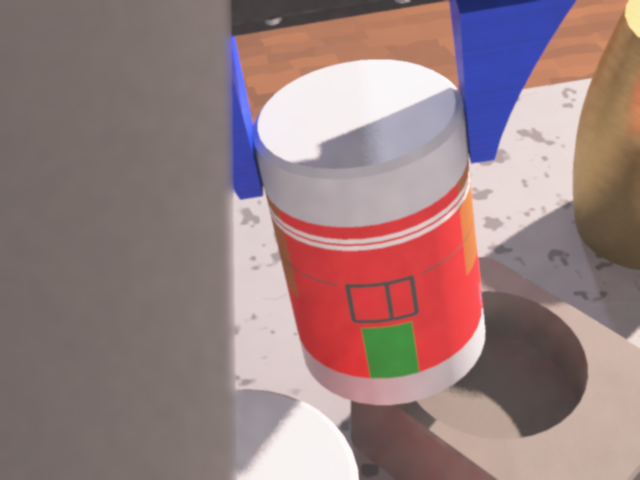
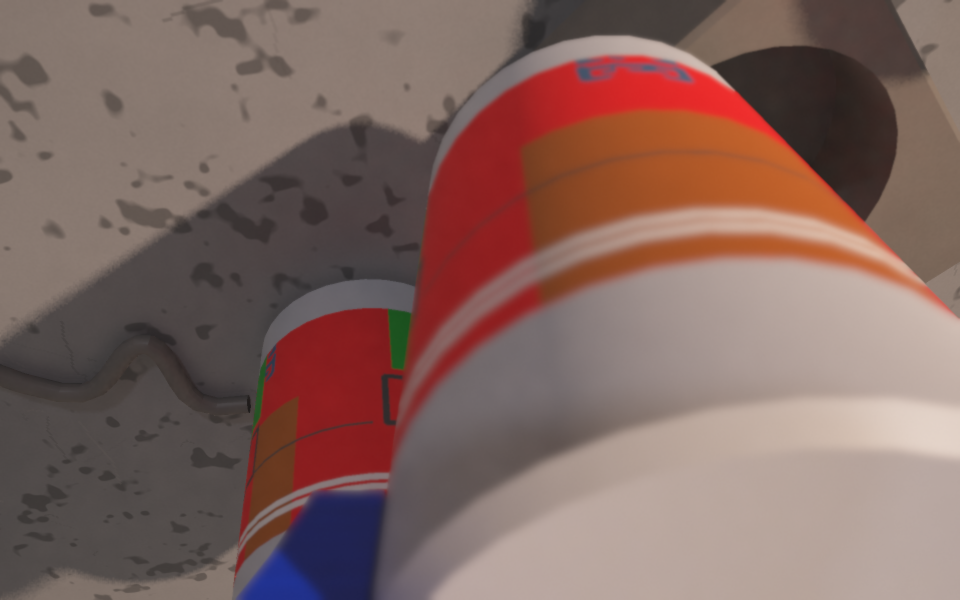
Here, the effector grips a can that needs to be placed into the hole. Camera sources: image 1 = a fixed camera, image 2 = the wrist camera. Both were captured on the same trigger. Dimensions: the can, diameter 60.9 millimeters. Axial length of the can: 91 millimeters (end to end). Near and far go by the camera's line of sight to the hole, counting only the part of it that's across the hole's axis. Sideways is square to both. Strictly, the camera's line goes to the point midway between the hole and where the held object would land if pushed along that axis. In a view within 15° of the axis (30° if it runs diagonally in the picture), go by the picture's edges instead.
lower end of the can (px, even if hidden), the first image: (393, 341)
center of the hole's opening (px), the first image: (493, 361)
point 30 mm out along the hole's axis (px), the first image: (502, 302)
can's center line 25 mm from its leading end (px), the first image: (384, 285)
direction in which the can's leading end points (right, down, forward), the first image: [0.16, 0.78, 0.61]
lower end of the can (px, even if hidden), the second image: (592, 202)
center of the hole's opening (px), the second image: (742, 197)
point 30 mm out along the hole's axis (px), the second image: (814, 294)
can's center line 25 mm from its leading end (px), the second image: (614, 272)
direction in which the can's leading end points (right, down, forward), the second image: [0.00, -0.55, 0.83]
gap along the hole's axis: 5.8 mm
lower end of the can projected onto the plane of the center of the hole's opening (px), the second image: (585, 185)
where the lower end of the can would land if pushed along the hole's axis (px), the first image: (392, 352)

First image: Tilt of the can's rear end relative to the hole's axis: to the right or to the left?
left

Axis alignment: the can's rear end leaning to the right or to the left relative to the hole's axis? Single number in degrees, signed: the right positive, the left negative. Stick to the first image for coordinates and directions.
-9

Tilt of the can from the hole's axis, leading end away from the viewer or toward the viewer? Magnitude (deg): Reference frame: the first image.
toward, 6°

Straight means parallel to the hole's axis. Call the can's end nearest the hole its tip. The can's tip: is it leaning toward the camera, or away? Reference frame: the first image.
toward

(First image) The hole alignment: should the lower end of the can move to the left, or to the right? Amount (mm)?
right, 33.7 mm

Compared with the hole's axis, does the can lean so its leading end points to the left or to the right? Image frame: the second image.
right

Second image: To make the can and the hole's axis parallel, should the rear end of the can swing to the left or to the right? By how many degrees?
right, 2°

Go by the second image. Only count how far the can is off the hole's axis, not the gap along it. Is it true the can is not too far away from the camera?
Yes

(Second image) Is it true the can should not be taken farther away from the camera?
No

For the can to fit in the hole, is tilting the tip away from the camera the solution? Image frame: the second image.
No
